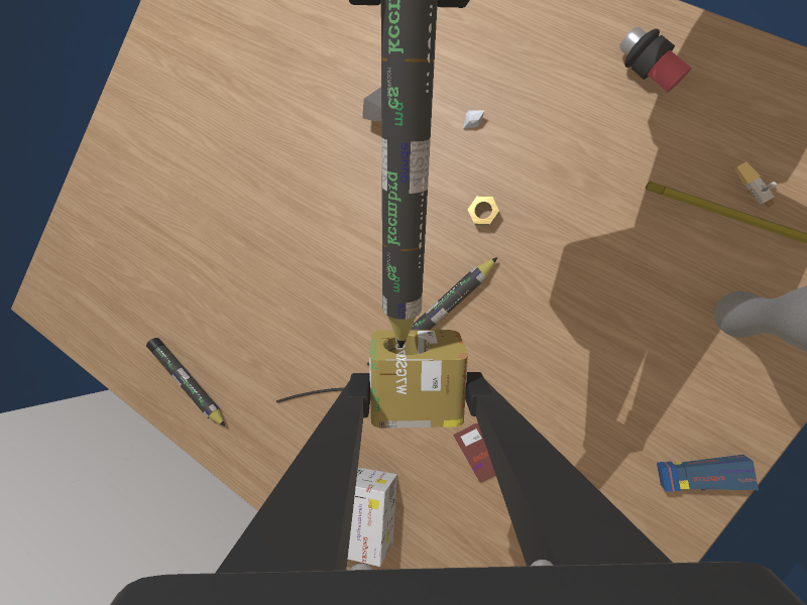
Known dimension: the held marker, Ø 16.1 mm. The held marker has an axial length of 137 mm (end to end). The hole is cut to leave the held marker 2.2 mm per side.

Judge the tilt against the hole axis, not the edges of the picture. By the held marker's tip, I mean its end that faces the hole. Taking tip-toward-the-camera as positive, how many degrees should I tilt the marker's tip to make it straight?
11 degrees

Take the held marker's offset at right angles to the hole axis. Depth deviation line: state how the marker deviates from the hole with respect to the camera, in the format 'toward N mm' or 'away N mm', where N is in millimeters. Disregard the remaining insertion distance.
toward 4 mm

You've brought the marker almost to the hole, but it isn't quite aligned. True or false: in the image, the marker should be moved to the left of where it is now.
False

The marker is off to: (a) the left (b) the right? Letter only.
a
